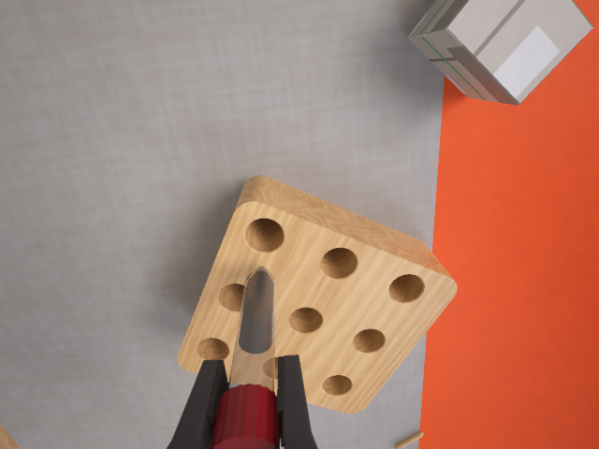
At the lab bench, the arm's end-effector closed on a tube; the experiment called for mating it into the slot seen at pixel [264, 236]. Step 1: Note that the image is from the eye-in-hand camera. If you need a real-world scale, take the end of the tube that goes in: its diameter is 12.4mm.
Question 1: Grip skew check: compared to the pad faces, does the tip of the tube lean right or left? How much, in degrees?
1° left
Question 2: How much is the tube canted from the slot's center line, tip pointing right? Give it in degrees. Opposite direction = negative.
-1
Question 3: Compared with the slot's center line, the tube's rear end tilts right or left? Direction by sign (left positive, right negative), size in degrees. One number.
-1
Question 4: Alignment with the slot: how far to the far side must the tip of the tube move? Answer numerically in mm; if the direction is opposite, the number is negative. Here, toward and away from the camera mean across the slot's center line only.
-14.2
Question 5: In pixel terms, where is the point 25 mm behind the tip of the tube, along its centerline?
(258, 306)
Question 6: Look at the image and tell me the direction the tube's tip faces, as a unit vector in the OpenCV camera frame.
[-0.05, -0.43, 0.90]
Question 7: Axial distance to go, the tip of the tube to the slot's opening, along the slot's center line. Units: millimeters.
3.0 mm
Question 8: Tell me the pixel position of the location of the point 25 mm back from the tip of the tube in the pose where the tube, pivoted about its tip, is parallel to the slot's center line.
(257, 306)
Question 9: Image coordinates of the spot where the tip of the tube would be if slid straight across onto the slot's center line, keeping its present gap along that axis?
(263, 239)
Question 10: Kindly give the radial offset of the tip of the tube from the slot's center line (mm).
14.2
